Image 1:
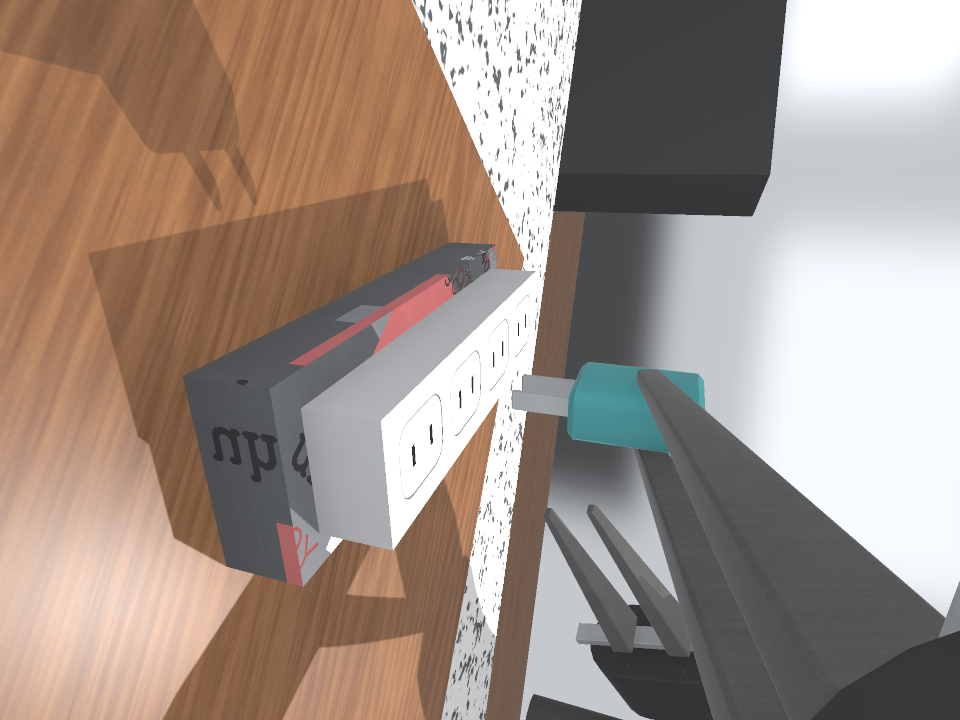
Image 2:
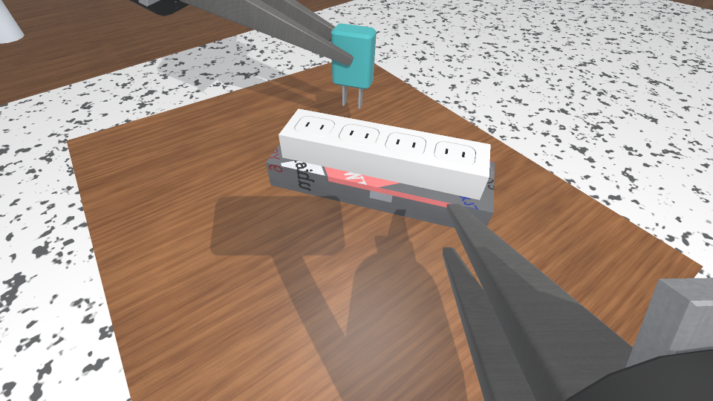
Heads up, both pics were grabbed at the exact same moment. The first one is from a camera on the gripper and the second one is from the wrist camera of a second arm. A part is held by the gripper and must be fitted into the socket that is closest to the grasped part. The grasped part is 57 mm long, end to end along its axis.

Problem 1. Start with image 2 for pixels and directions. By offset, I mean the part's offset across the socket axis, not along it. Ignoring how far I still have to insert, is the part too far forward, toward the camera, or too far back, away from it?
It's too far back.
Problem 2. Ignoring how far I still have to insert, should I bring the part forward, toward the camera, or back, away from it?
I should bring it forward.
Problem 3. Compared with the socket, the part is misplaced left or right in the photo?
Left
